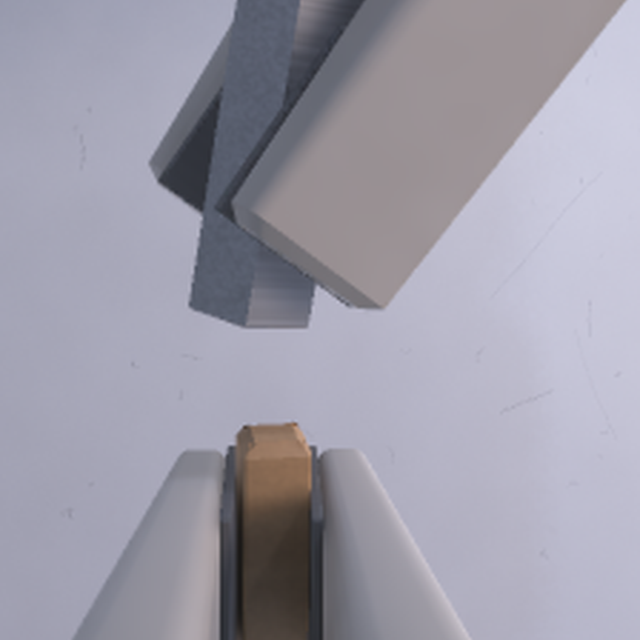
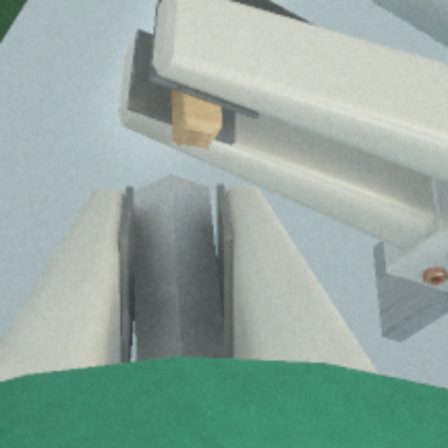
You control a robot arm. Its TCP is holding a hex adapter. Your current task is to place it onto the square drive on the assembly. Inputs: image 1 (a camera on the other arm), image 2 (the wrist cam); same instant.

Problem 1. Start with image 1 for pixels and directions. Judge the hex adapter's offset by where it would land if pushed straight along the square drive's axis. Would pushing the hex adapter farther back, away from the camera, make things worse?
Yes
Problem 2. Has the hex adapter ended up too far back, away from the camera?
Yes
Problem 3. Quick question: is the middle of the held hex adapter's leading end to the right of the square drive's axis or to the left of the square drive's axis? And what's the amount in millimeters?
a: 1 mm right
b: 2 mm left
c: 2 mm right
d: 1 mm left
b
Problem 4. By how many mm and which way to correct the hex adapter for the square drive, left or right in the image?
2 mm right
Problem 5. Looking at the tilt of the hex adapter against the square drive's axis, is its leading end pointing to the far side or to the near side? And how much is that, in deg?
Near side, 2°
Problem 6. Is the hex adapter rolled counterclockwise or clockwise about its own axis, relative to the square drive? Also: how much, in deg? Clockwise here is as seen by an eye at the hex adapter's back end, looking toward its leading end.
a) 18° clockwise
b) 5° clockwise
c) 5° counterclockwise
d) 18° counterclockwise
d
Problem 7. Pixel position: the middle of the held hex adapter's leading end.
(250,310)
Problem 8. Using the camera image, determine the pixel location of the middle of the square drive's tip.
(273,432)
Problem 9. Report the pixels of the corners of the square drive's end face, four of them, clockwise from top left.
(242,423), (296,420), (306,441), (249,445)
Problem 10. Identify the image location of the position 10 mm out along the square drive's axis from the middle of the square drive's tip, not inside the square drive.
(275,330)
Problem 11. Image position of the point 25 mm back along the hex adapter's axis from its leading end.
(295,43)
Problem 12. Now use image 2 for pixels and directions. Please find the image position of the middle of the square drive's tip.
(197,139)
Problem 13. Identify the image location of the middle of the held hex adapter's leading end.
(171,201)
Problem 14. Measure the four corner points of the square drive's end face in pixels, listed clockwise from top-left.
(186,126), (218,132), (207,151), (175,145)
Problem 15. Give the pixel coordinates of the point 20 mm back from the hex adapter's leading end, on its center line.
(178,320)
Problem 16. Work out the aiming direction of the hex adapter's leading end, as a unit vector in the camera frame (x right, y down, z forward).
[-0.11, -0.64, 0.76]
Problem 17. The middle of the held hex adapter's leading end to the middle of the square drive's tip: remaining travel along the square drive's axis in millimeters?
11 mm
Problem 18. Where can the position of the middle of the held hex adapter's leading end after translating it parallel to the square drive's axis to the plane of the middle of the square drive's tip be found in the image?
(171,141)
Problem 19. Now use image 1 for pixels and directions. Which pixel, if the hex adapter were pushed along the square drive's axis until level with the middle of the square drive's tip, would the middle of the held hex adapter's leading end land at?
(249,418)
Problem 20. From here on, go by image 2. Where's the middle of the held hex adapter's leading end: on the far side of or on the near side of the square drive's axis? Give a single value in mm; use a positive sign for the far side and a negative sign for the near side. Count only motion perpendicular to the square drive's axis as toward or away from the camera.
0
